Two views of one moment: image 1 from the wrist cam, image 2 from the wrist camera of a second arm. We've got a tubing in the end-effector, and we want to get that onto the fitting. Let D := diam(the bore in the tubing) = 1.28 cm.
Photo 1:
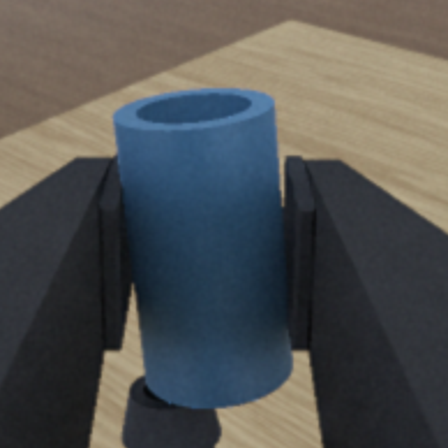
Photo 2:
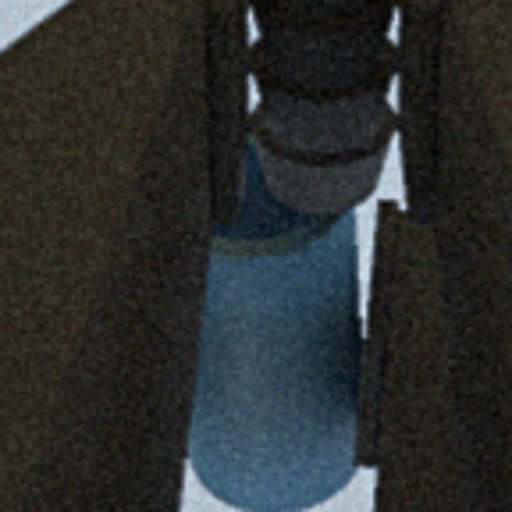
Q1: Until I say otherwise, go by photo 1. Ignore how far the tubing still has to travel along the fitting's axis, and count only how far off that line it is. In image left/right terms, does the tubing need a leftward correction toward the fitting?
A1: Yes
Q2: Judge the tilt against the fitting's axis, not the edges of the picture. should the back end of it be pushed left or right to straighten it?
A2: right
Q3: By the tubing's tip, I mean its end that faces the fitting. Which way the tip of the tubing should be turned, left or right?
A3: It should be turned to the left.
